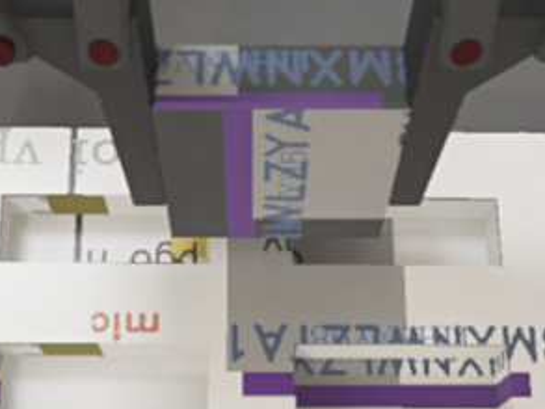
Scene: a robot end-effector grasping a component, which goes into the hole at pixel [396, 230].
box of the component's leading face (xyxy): [175, 187, 374, 236]
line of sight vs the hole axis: 29°

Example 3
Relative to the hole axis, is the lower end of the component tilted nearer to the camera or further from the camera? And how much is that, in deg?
9° nearer

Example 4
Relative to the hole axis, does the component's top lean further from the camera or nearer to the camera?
further

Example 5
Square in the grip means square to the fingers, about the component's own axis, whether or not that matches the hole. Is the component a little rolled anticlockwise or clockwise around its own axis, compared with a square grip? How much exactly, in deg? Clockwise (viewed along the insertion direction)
0°
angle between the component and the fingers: 0°
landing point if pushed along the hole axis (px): (274, 218)
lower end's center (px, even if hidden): (275, 212)

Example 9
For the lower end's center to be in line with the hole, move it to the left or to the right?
right

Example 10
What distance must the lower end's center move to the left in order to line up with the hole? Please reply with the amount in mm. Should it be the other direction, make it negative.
-25.4
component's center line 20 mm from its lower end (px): (277, 143)
